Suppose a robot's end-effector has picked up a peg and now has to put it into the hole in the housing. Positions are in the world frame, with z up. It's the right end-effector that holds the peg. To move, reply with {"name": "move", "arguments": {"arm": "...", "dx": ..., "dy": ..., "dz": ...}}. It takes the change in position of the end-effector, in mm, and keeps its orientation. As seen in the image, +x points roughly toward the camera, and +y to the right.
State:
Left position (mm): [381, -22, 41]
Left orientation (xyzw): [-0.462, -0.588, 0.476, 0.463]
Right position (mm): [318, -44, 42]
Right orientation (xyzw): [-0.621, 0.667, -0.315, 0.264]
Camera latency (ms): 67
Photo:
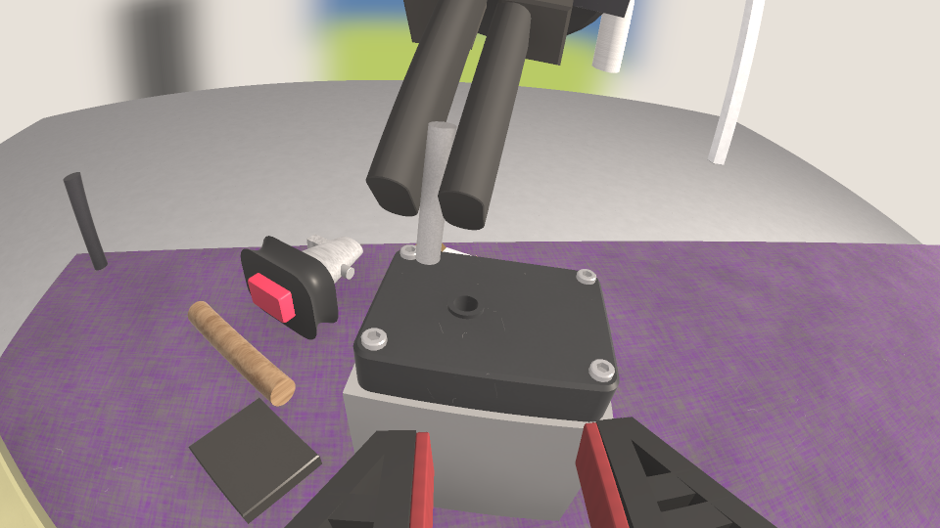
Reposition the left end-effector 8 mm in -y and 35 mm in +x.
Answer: {"name": "move", "arguments": {"arm": "left", "dx": 35, "dy": -8, "dz": 0}}

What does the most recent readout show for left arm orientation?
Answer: [-0.462, -0.588, 0.476, 0.463]

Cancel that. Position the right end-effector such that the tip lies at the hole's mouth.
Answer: {"name": "move", "arguments": {"arm": "right", "dx": 2, "dy": 12, "dz": -12}}
